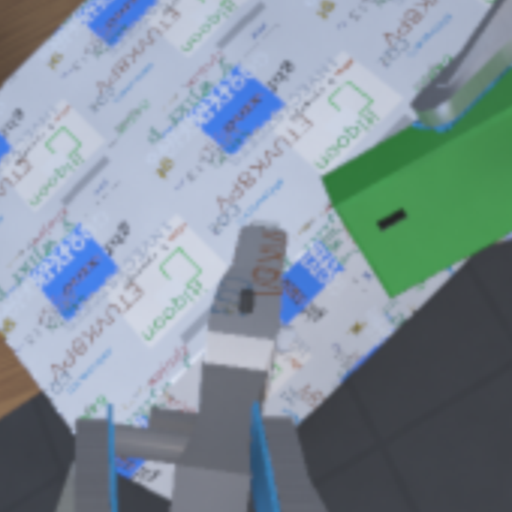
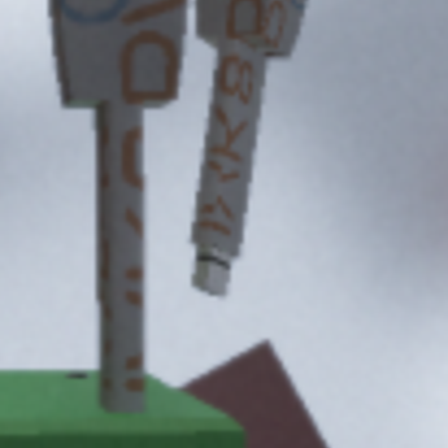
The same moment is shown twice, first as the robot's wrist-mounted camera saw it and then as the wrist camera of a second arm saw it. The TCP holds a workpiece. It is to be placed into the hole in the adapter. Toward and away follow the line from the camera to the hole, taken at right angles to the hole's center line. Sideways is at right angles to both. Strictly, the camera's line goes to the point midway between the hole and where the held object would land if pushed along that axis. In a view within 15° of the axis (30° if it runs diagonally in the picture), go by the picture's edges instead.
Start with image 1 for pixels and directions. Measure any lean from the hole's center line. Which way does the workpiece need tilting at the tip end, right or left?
Left
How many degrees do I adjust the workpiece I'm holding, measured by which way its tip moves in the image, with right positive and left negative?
-9°
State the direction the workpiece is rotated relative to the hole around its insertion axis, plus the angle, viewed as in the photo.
clockwise, 36°
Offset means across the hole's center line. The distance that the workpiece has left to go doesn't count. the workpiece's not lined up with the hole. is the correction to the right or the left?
to the right
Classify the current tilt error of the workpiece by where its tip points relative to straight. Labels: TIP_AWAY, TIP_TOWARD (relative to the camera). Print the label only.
TIP_AWAY
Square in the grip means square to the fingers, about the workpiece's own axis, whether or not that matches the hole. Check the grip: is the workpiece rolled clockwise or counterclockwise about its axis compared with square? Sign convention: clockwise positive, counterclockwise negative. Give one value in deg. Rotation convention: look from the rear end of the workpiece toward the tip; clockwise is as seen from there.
+2
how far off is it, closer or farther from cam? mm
closer, 14 mm
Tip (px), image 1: (265, 225)
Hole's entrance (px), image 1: (391, 219)
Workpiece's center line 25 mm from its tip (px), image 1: (254, 279)
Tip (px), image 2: (208, 292)
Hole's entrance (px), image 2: (77, 375)
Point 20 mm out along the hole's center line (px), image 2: (75, 182)
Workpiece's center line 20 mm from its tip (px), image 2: (232, 127)
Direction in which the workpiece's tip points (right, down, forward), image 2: [-0.16, 0.99, 0.01]
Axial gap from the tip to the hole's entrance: 8 mm
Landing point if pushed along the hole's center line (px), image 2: (209, 360)
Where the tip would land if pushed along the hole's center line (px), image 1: (260, 206)
